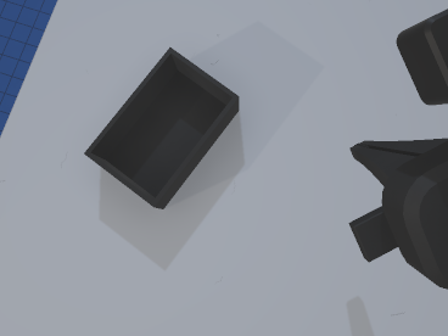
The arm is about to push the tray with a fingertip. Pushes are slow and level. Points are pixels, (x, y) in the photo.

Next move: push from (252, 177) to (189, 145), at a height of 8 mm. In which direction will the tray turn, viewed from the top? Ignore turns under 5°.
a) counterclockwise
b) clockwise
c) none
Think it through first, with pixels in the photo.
In the photo, it goes mostly left.
The center of mass is at (167, 131).
The push's line passes through the center of mass.
Pushing left, through the center of mass, slides it with almost no turn.
Answer: c
